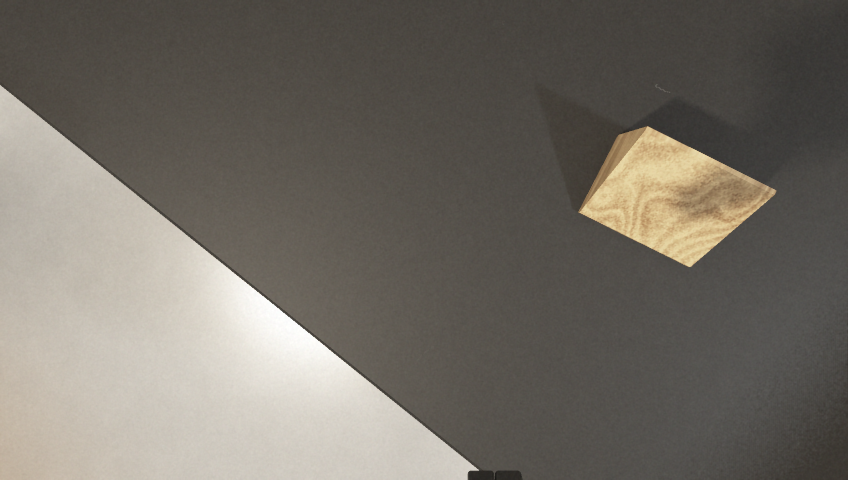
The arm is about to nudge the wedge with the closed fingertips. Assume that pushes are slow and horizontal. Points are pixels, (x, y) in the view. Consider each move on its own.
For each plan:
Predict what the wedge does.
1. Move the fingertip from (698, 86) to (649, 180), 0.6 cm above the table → It slides, and turns counterclockwise by about 30° (seen from above).
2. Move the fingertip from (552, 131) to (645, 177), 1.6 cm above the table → It slides along with almost no turn.
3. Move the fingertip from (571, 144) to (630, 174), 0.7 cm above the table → It slides along with almost no turn.
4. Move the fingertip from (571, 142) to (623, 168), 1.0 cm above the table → It slides along with almost no turn.
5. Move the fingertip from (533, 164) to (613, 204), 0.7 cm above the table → It slides, and turns counterclockwise by about 15° (seen from above).
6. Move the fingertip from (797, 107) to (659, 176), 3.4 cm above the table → It slides, and turns counterclockwise by about 30° (seen from above).
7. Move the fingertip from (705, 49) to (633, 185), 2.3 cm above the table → It slides, and turns counterclockwise by about 40° (seen from above).
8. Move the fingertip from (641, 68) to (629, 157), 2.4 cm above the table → It slides, and turns counterclockwise by about 20° (seen from above).
